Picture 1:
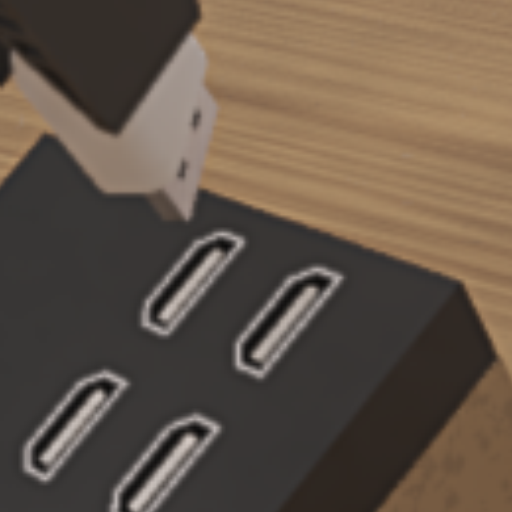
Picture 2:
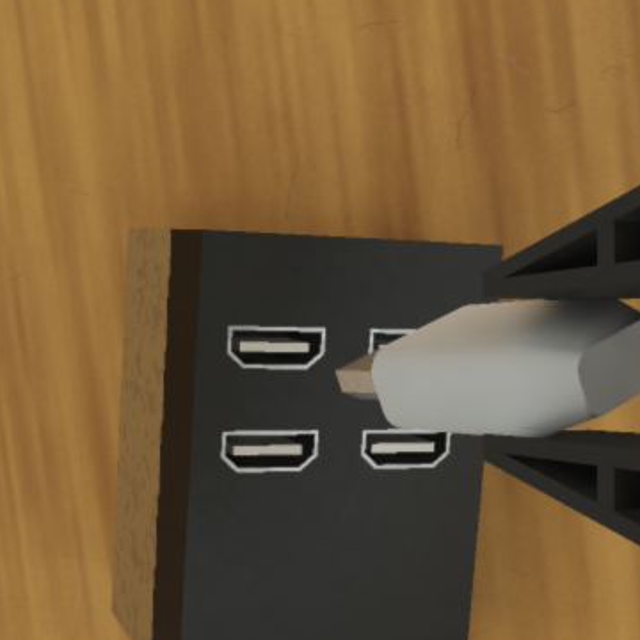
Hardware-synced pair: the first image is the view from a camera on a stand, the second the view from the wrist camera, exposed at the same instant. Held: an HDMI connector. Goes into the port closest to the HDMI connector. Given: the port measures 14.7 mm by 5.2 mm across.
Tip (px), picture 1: [185, 165]
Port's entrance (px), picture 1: [282, 318]
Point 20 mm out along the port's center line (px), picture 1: [217, 210]
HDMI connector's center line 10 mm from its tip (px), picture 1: [148, 115]
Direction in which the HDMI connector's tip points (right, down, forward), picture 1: [0.50, 0.41, 0.77]
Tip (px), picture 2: [384, 365]
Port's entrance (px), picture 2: [276, 347]
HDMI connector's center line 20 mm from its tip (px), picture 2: [506, 365]
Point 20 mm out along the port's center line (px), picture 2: [339, 365]
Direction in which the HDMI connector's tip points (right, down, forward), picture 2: [-0.42, 0.00, 0.91]
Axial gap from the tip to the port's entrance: 29 mm
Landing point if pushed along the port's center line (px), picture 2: [283, 339]
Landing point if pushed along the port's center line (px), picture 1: [284, 329]

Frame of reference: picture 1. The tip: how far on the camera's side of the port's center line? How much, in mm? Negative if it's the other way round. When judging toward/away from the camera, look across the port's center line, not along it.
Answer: 2

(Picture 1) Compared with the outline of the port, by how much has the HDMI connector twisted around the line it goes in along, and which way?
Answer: Anticlockwise, 23°.

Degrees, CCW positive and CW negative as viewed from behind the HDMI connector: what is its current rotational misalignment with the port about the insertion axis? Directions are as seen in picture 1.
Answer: 23°

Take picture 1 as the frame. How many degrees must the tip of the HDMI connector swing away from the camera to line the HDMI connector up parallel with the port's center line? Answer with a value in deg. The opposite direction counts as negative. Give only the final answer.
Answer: -10

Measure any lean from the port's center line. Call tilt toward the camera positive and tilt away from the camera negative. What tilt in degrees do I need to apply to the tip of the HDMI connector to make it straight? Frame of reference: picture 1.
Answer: +10°
